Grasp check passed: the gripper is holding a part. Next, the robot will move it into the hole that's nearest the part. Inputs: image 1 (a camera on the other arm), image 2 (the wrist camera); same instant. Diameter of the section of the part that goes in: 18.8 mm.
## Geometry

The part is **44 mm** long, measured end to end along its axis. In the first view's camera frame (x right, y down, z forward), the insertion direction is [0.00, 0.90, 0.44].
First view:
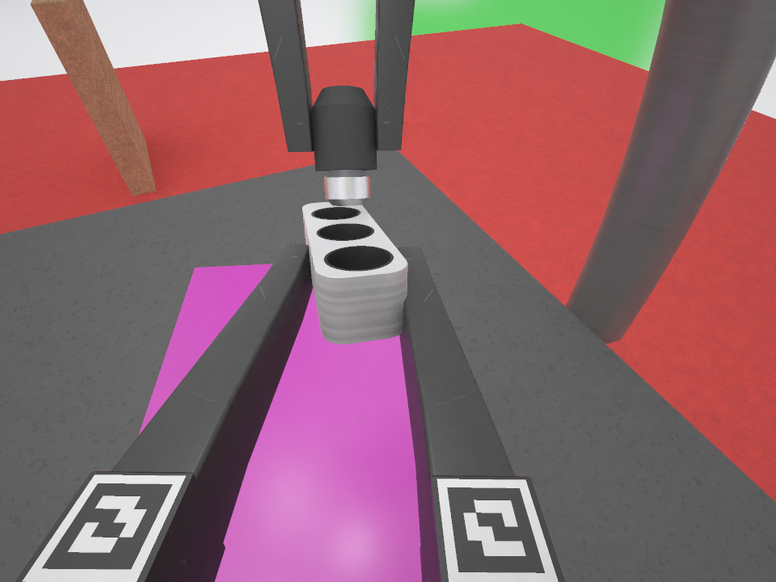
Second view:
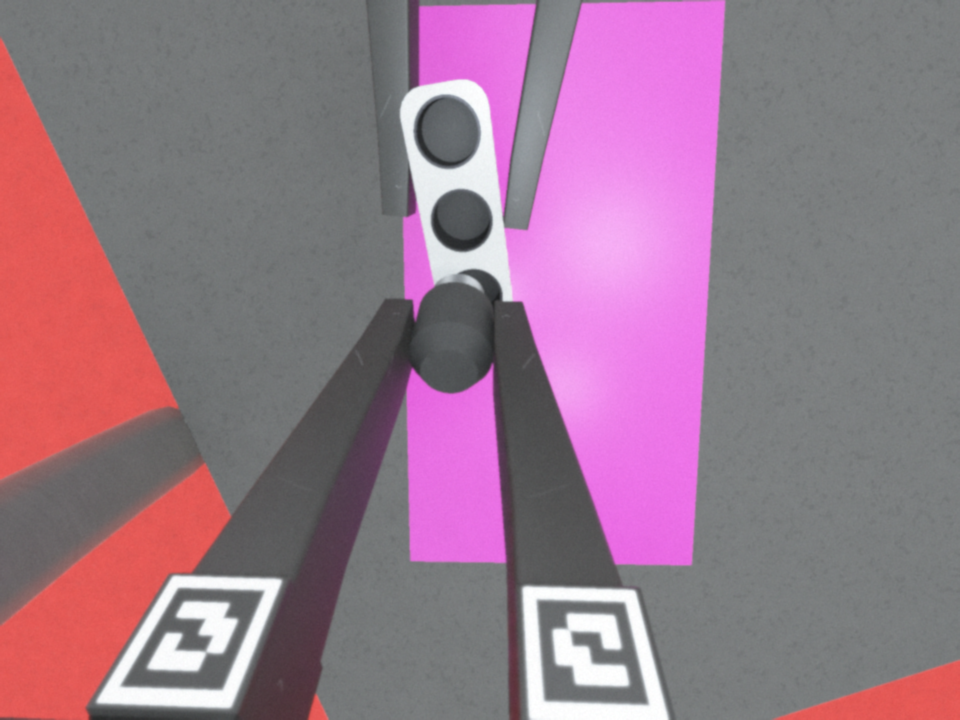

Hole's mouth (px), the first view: (336, 213)
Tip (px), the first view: (348, 204)
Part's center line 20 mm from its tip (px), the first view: (345, 154)
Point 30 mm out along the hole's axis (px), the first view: (331, 138)
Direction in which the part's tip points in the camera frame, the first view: [0.02, 0.96, 0.28]
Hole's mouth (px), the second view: (474, 296)
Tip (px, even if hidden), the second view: (458, 293)
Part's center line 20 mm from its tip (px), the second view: (454, 325)
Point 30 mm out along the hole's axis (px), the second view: (470, 331)
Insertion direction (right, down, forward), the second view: [0.03, -0.48, 0.88]
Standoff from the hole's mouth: 4.0 mm
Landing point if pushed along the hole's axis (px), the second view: (459, 289)
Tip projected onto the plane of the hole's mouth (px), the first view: (348, 214)

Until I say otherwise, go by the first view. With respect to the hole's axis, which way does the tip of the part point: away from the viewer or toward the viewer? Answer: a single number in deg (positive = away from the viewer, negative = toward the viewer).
-10

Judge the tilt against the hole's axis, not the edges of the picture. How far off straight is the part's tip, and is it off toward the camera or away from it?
10°, toward the camera

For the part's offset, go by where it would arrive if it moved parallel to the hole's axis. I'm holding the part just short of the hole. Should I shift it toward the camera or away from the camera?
I should shift it away from the camera.

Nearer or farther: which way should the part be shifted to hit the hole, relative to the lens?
Farther

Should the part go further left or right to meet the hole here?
left

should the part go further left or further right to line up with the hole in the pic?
further left

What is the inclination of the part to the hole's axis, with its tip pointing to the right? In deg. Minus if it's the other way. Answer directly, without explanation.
0

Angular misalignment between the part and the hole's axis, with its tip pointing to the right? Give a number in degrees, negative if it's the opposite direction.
0

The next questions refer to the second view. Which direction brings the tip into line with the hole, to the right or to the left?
Right

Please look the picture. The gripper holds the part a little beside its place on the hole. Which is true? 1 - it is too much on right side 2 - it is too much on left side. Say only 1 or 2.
2
